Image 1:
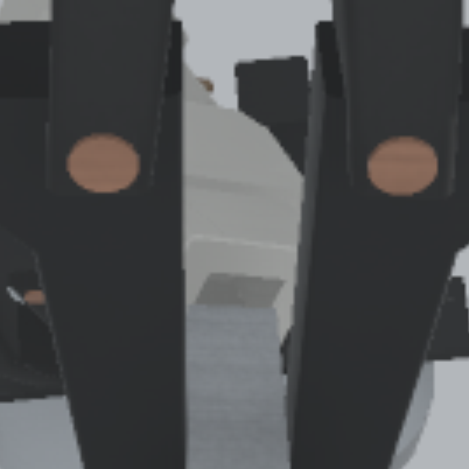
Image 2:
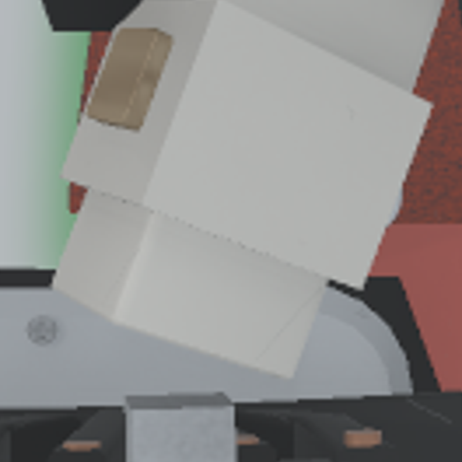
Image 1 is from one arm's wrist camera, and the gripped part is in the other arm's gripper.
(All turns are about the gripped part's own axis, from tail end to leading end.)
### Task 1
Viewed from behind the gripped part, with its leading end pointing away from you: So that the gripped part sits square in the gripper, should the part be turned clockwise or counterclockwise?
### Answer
Clockwise

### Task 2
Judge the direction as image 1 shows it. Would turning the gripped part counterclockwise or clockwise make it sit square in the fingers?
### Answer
Counterclockwise

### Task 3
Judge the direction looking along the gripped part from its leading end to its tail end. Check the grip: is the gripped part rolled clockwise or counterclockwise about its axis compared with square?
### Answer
Clockwise
